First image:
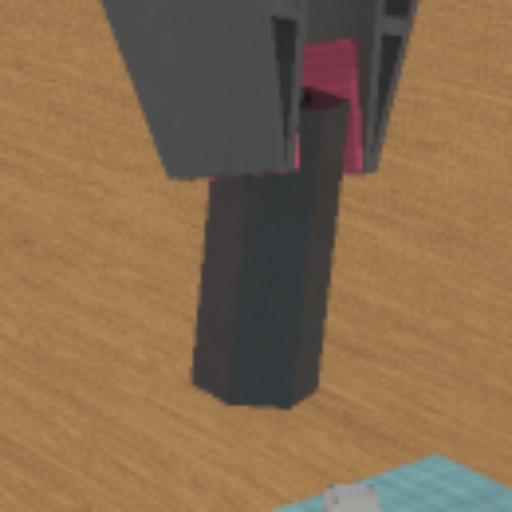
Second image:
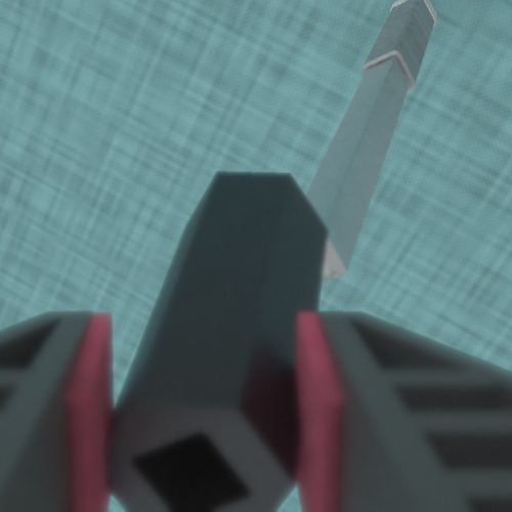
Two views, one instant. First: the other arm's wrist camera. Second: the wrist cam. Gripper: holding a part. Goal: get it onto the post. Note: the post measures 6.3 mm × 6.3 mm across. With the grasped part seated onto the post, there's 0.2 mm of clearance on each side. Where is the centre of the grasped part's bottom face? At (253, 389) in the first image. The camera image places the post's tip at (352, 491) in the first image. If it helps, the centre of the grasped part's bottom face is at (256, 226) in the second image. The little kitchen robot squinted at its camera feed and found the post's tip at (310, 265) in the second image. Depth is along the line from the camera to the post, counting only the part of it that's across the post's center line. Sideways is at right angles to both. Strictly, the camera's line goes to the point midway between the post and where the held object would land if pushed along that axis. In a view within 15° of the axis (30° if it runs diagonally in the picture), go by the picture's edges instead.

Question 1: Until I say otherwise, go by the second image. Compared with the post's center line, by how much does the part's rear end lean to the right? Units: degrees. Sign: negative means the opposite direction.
7
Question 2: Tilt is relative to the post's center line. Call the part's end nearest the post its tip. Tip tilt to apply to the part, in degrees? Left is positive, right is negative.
-7°
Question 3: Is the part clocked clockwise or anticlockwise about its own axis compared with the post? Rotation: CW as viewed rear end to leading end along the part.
anticlockwise
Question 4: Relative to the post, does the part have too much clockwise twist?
No.
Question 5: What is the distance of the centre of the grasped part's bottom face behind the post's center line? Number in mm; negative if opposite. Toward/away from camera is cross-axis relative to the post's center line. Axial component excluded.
-9.0
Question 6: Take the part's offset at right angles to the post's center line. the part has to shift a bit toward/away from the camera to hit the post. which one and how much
away, 9.0 mm
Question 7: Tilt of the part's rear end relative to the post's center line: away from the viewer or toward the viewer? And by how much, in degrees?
1° away
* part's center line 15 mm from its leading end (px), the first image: (266, 269)
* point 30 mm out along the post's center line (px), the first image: (352, 255)
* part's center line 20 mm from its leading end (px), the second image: (225, 343)
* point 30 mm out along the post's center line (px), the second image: (247, 420)
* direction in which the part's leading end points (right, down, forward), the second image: [0.18, -0.43, 0.88]
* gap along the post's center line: 12.6 mm
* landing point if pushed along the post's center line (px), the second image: (283, 179)
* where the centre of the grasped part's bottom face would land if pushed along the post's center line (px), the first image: (255, 484)
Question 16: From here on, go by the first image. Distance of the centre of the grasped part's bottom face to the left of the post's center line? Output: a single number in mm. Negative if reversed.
11.4
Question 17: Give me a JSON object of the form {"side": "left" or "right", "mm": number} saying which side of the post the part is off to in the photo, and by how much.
{"side": "left", "mm": 11.4}
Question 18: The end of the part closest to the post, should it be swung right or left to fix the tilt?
It should be swung right.
